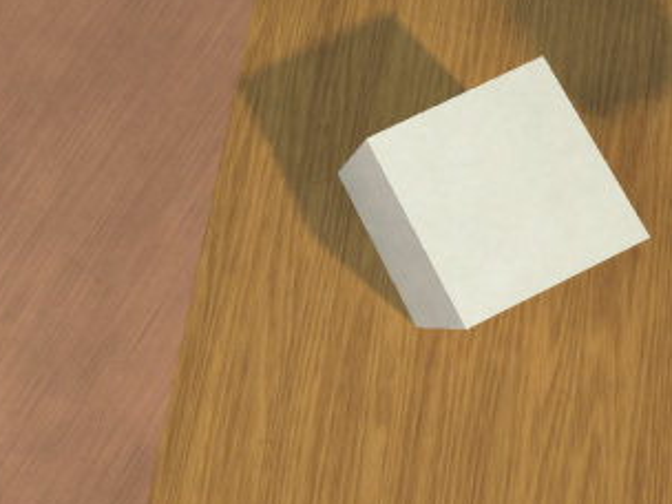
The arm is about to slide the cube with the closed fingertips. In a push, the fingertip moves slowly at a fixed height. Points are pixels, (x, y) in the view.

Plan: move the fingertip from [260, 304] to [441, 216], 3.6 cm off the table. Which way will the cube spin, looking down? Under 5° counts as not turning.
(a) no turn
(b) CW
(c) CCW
a
